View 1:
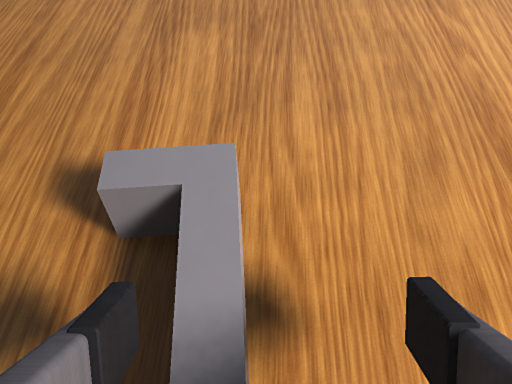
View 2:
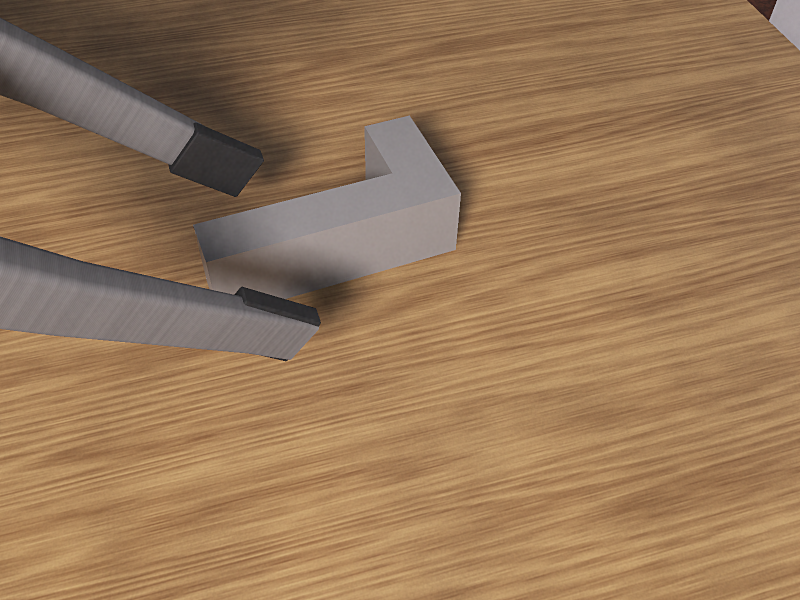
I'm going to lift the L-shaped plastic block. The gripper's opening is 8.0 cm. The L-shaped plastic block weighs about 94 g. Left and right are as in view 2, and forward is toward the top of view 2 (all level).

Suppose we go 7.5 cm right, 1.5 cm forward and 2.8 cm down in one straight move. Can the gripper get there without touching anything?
No.
